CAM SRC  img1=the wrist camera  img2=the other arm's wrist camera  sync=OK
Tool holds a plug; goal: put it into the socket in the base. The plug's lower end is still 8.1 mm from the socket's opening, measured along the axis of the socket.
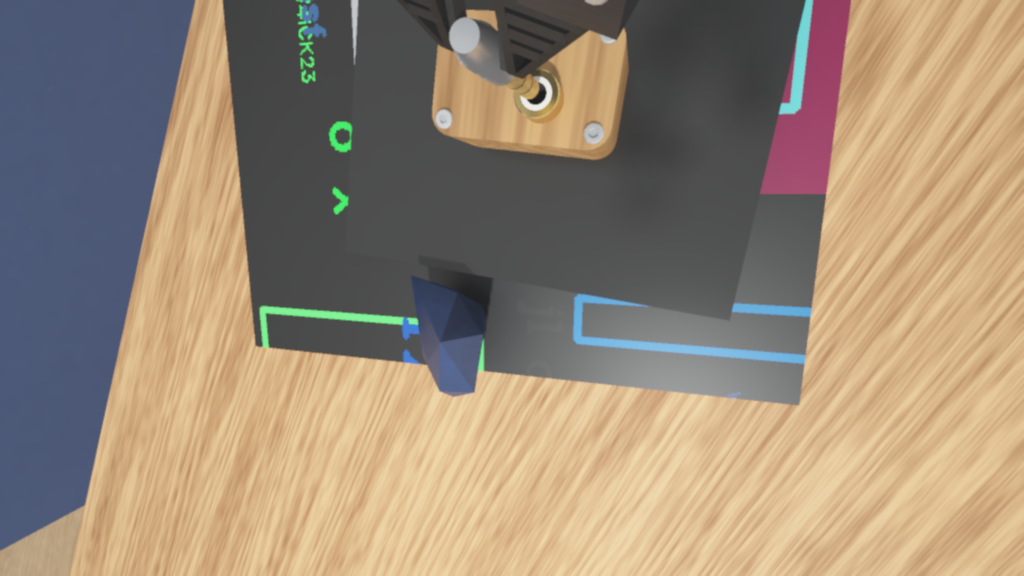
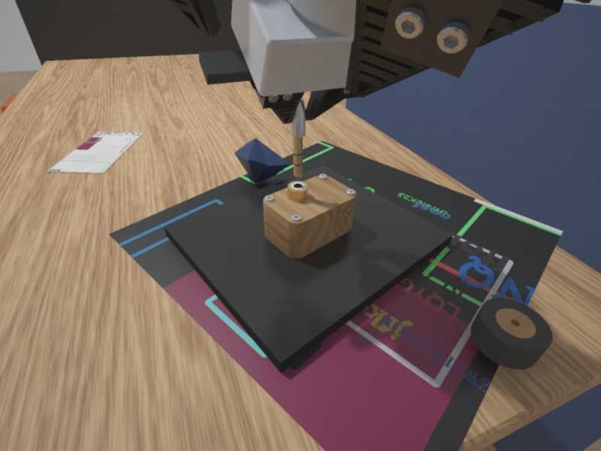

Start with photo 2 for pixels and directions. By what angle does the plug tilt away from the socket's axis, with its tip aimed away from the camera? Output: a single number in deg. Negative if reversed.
-2

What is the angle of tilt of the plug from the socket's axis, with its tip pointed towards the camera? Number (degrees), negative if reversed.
2

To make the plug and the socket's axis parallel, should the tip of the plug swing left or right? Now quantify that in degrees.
left, 1°

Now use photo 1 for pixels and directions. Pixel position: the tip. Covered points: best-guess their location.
(529, 88)

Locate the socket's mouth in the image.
(536, 93)

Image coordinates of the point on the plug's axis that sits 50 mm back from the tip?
(469, 40)

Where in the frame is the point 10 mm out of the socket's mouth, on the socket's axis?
(528, 85)

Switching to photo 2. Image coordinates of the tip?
(298, 175)

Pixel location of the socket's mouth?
(298, 185)

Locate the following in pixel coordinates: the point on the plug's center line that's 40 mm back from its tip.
(298, 119)

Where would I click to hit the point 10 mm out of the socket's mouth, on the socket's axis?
(298, 173)

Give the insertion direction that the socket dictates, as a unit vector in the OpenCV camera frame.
[-0.03, 0.79, 0.61]

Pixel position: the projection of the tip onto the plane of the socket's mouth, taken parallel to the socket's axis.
(297, 185)

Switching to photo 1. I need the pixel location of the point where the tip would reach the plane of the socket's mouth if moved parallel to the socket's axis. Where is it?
(535, 94)

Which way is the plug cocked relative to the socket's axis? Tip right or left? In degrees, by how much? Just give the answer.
right, 1°
